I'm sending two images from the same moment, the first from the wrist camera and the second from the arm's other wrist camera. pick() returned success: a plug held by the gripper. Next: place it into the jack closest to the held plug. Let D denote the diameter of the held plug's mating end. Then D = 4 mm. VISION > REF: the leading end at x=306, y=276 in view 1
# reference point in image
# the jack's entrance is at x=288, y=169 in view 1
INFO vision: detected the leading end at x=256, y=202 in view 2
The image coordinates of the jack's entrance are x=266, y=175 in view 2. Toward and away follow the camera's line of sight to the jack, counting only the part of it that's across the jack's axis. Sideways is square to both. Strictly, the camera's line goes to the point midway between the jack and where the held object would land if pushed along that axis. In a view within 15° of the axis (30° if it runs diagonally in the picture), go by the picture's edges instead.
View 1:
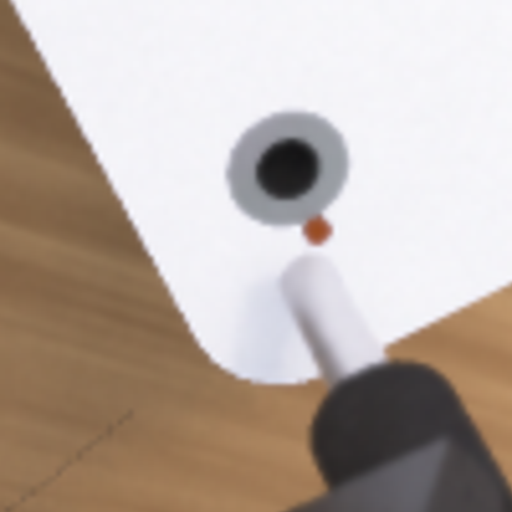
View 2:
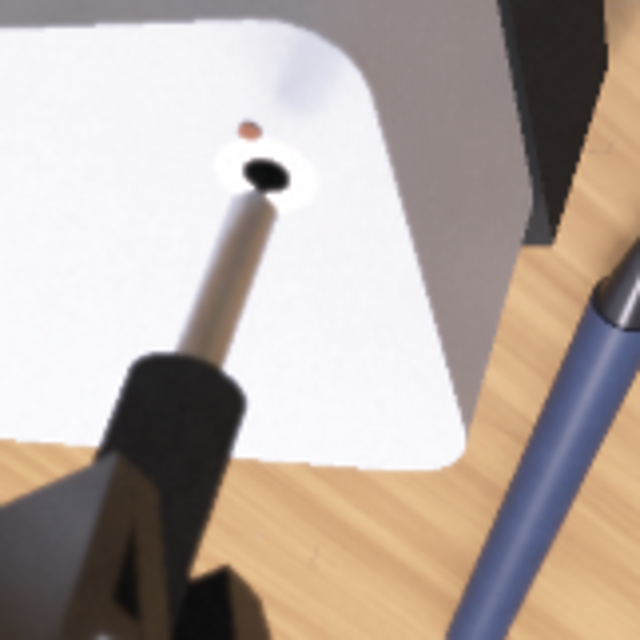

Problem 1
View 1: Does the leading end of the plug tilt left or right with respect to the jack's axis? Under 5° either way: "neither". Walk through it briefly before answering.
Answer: Leading end at x=306, y=276
10 mm back along its center line: x=348, y=357
If it were straight, that would be at x=348, y=356
The difference has a component of 0.1 px right
At about 16.42 px/mm, that's 0.1 / 16.42 = 0.0 mm
Its tail end leans asin(0.0 / 10) = 0° that way
=> neither
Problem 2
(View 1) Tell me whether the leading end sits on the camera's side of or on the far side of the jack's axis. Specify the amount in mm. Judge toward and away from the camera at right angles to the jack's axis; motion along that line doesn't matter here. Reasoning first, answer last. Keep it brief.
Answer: View 1: leading end at x=306, y=276, jack at x=288, y=169
View 2: leading end at x=256, y=202, jack at x=266, y=175
Let g be the gap along the axis, d the offset away from view 1's camera, and s the offset to the right in view 1
s ≈ -2.2 mm
In view 1 it looks 6.4 mm out along the axis: 0.5 g + 0.86 d + 0.01 s = 6.4
In view 2 it looks 2.2 mm out along the axis: 0.77 g - 0.54 d + 0.33 s = 2.2
Solving: g = 6.4 mm, d = 3.7 mm
=> 3.7 mm to the far side
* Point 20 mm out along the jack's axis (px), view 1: x=373, y=324
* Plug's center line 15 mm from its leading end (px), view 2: x=199, y=357
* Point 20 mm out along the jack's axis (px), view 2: x=194, y=373
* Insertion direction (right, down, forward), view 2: [0.31, -0.86, 0.40]
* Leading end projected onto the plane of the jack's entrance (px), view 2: x=278, y=140
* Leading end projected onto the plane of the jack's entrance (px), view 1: x=282, y=229
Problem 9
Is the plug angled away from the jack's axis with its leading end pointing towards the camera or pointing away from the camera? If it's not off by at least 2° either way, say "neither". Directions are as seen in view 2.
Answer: neither
